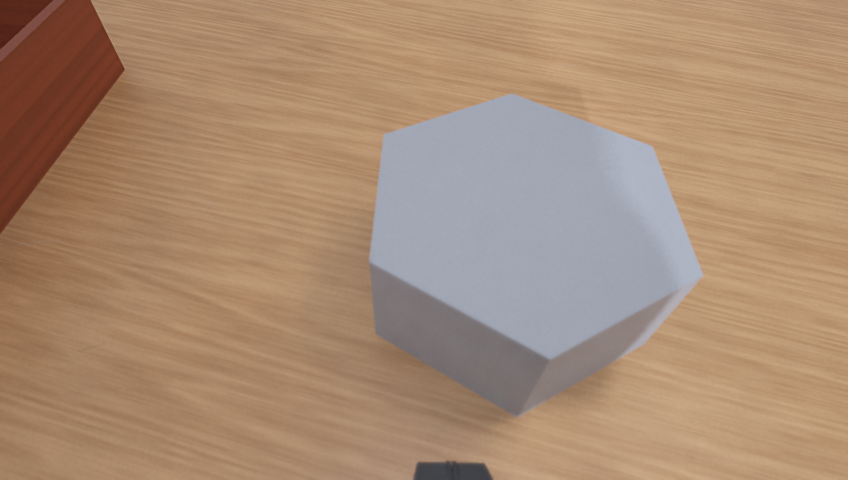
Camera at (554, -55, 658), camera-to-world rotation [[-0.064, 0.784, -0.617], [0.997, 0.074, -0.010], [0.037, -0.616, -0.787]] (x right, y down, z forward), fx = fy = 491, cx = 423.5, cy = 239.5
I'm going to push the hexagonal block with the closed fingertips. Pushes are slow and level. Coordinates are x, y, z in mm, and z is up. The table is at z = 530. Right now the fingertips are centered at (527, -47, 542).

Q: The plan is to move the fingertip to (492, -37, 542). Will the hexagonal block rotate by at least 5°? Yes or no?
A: No
